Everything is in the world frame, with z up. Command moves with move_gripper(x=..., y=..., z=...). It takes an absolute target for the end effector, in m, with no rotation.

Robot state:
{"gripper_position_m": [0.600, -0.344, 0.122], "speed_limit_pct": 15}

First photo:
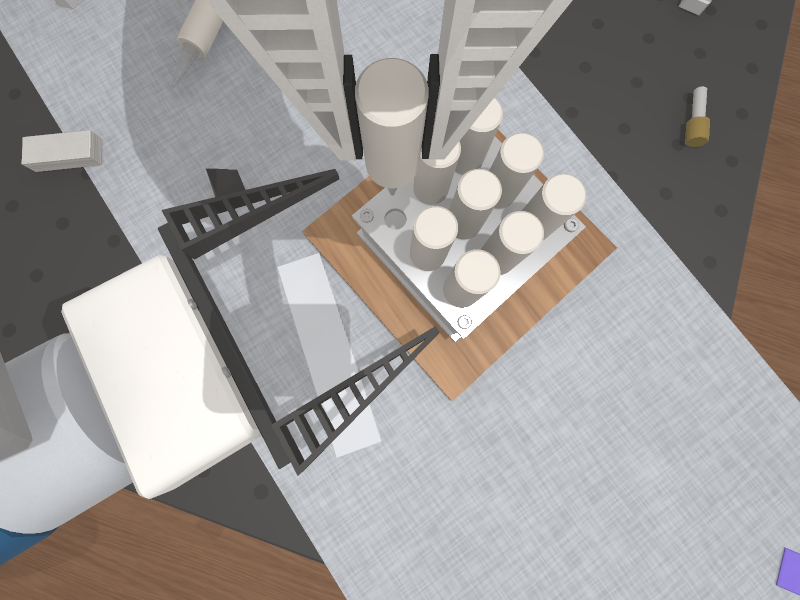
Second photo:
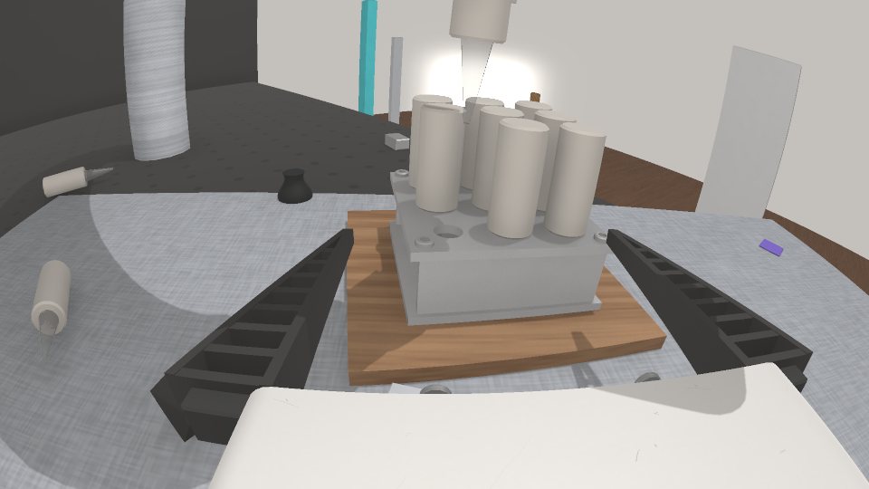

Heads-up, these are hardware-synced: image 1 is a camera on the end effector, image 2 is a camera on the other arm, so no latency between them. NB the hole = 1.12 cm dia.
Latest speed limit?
15%
